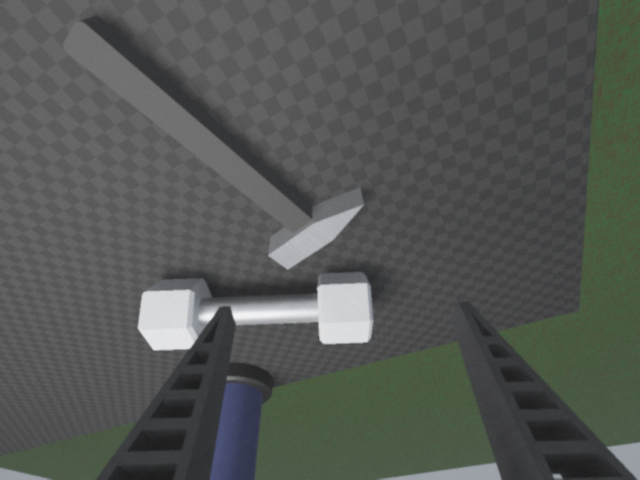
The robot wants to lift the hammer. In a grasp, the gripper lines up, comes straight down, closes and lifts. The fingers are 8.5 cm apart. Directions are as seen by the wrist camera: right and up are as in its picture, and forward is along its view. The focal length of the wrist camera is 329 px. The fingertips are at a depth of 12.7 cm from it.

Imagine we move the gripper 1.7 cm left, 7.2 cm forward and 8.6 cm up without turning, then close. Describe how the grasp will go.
A finger hits the hammer on the way in.

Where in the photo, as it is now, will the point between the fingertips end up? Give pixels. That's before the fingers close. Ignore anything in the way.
(307, 143)

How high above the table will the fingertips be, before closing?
1.1 cm

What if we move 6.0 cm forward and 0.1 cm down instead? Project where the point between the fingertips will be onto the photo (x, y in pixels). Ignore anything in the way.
(336, 291)

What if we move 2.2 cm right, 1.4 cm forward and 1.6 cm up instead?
(392, 268)

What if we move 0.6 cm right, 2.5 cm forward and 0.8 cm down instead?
(353, 317)

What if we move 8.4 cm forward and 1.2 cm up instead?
(334, 264)
